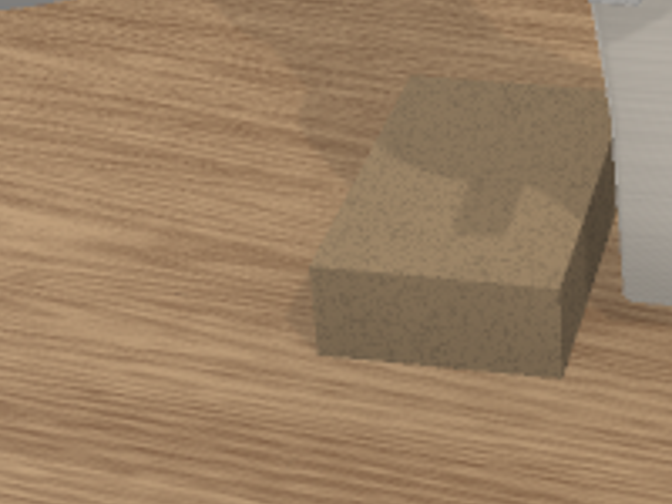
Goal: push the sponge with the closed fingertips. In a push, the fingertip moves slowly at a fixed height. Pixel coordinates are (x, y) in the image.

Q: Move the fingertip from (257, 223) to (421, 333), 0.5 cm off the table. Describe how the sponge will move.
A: It slides, and turns counterclockwise by about 30° (seen from above).

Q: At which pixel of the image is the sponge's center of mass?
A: (481, 216)

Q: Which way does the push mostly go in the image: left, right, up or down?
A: right
